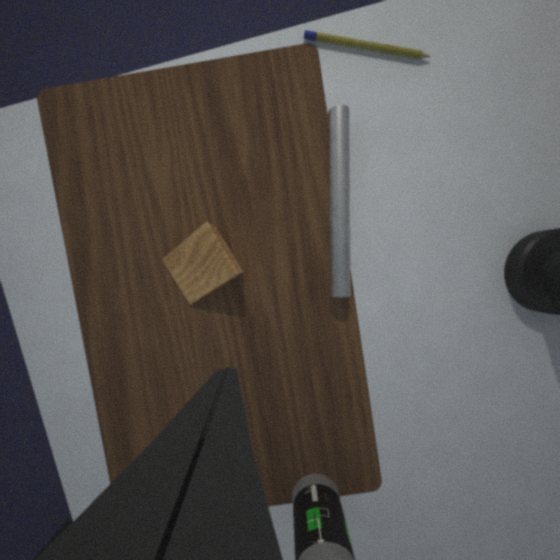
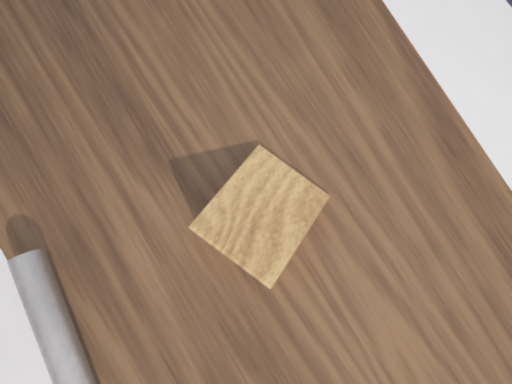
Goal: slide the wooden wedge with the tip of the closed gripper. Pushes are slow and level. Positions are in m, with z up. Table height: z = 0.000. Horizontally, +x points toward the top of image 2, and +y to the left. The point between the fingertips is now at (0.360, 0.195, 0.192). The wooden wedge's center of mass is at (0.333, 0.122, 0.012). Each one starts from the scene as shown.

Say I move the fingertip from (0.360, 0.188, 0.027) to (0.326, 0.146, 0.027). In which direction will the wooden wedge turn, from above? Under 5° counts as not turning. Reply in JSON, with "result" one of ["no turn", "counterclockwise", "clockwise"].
{"result": "counterclockwise"}

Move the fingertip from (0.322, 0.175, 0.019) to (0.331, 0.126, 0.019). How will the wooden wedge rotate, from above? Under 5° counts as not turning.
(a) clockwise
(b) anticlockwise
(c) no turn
a

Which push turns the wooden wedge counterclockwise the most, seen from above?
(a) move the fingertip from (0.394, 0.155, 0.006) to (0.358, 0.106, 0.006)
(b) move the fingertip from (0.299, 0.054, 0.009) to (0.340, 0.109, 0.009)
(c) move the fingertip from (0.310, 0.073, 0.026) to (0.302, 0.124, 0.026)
(b)

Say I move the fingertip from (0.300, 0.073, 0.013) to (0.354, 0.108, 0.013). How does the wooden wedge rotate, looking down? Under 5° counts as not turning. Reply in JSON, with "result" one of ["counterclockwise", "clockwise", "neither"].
{"result": "counterclockwise"}

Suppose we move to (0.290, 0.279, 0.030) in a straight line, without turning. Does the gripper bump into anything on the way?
No

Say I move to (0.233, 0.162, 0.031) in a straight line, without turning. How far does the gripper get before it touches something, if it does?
All the way
